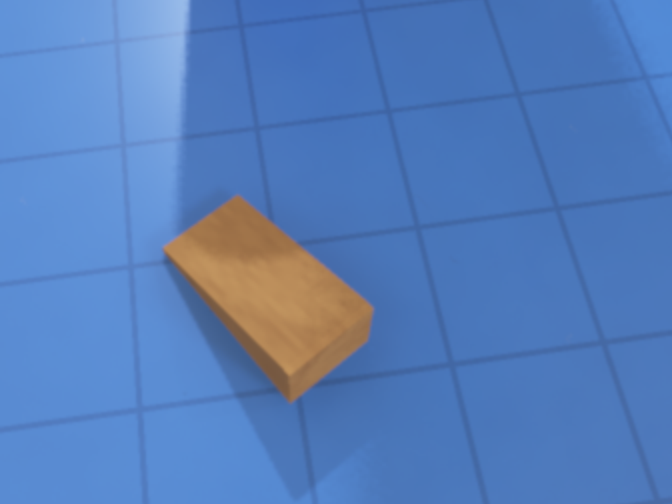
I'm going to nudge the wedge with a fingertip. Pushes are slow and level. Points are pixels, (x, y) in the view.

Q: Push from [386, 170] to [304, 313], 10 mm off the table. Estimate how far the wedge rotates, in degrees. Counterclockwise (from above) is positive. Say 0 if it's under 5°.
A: -28
